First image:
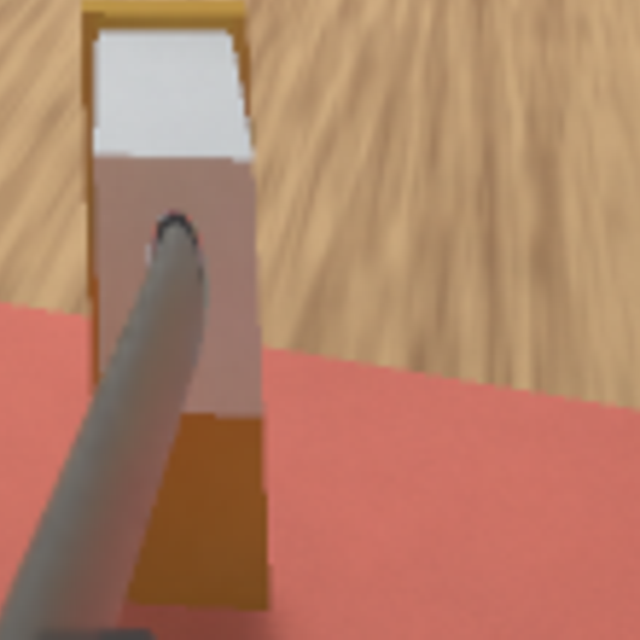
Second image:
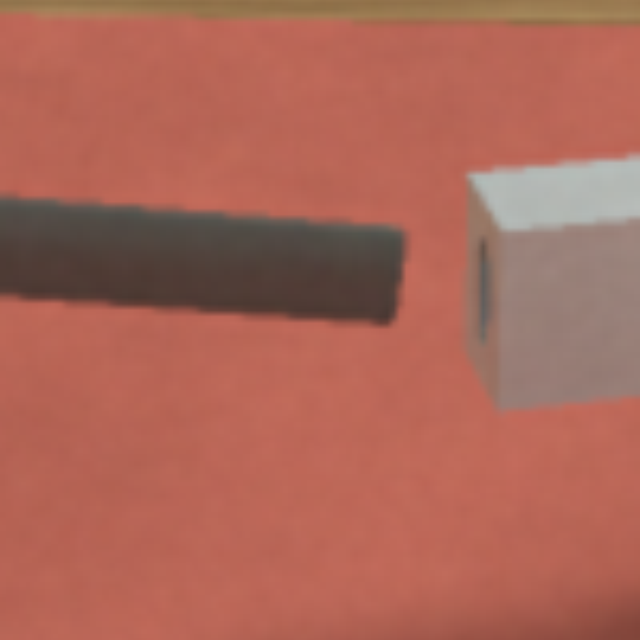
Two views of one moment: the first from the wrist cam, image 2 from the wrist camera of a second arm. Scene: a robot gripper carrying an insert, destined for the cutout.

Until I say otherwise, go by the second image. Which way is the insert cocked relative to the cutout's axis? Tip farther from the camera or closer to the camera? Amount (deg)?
closer, 4 degrees

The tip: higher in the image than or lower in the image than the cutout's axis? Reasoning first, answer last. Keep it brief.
Tip at [400, 276], cutout at [482, 292]
Gap along the axis ≈ 8.3 mm
Pushed straight in, it lands at [483, 268]
Its miss has a component of 23.9 px up in the image
Scale that way ≈ 10.17 px/mm
Offset = 23.9 / 10.17 = 2.4 mm
Answer: higher

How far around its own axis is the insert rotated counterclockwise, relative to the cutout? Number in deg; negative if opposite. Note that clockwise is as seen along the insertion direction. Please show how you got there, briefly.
Across its tip, its midline runs from [395, 318] to [406, 234]
Matched to the cutout, that would run from [395, 318] to [406, 235]
So it's rolled about 1° counterclockwise
Answer: 1

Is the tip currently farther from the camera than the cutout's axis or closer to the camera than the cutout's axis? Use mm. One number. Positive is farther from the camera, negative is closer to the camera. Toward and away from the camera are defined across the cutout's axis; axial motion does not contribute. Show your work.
The second image: tip at [400, 276], cutout at [482, 292]
The first image: tip at [180, 297], cutout at [177, 284]
Let g be the gap along the axis, d the offset away from the second image's camera, and s the offset downward in the second image
s ≈ -2.4 mm
In the second image it looks 7.7 mm out along the axis: 0.97 g + 0.24 d = 7.7
In the first image it looks 0.1 mm across the axis (right is positive): -0.89 d + 0.45 s = 0.1
Solving: g = 8.3 mm, d = -1.3 mm
Answer: -1.3

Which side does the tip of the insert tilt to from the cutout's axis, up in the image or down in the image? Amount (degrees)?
down, 10 degrees

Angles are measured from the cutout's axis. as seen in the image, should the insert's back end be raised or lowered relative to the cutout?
it should be lowered.
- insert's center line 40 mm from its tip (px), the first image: [93, 533]
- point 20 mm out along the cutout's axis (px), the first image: [186, 415]
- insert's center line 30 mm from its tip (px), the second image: [92, 253]
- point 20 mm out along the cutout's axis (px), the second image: [283, 313]
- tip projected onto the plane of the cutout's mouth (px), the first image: [176, 249]
